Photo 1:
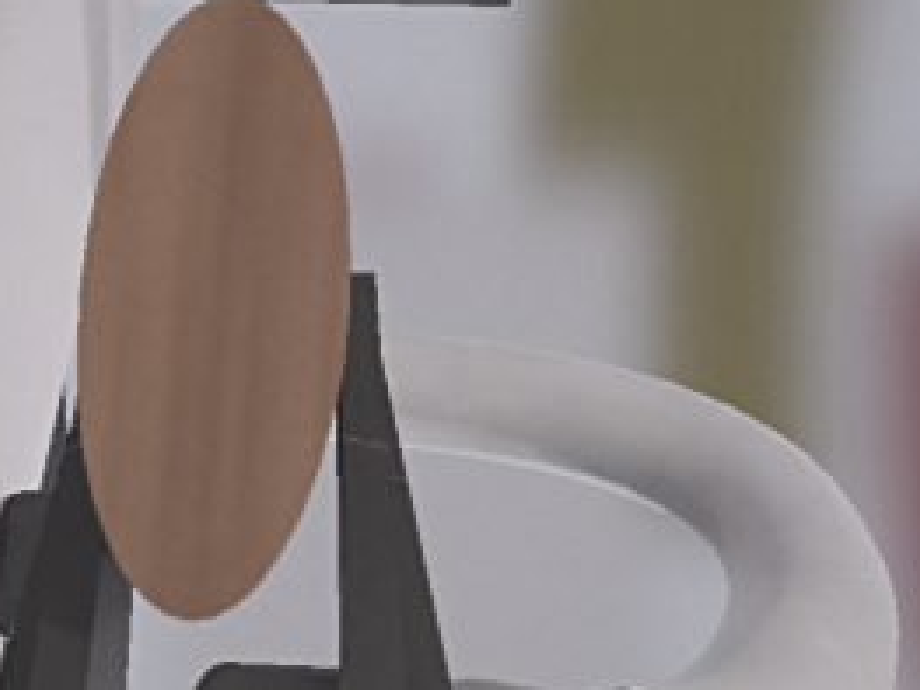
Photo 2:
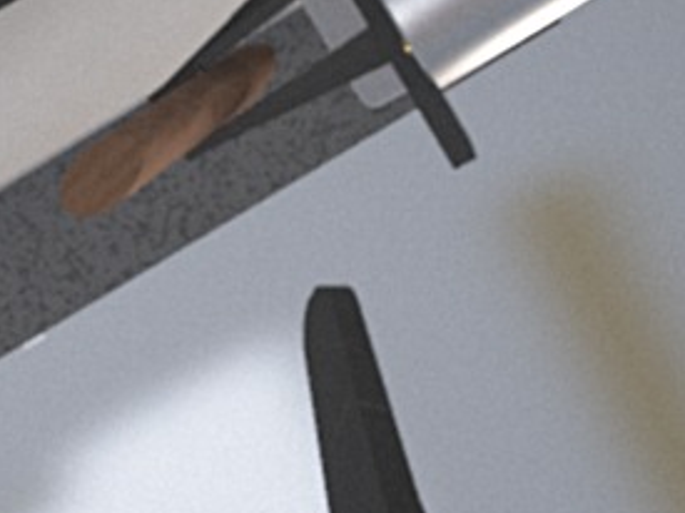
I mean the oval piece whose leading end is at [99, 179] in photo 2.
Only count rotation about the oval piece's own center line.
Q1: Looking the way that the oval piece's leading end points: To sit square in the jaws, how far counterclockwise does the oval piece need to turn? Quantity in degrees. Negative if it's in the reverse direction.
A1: 4
